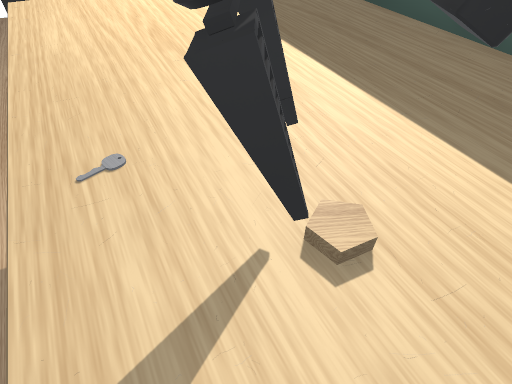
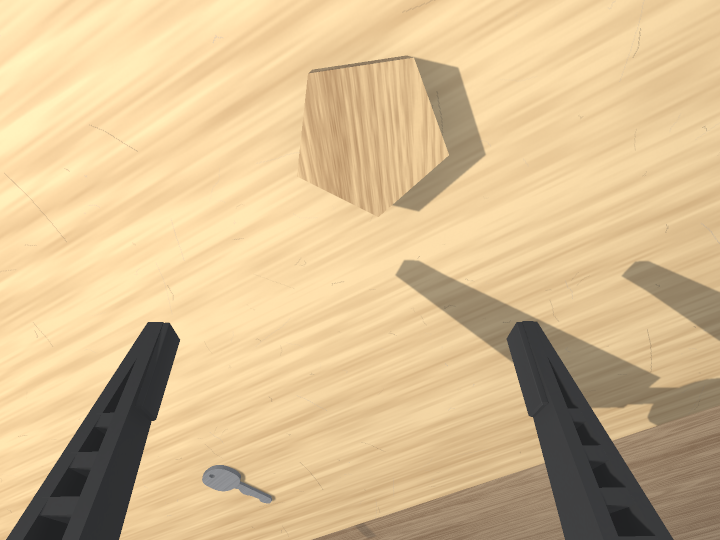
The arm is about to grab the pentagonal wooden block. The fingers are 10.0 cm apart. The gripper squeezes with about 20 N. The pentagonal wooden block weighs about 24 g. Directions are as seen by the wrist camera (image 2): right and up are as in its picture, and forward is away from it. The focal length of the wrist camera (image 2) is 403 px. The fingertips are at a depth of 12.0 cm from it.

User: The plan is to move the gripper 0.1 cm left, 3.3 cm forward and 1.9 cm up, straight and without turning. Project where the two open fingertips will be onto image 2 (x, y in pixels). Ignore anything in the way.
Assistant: (213, 266) and (475, 266)

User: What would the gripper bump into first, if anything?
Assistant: Nothing

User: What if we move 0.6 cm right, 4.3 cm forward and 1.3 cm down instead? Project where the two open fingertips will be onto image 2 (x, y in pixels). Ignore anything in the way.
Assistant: (240, 348) and (486, 347)

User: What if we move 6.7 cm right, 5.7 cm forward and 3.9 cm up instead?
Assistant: (389, 220) and (613, 222)

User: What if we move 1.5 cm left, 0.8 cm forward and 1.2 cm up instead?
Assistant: (141, 287) and (455, 287)

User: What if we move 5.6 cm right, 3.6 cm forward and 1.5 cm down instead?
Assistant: (365, 354) and (619, 353)
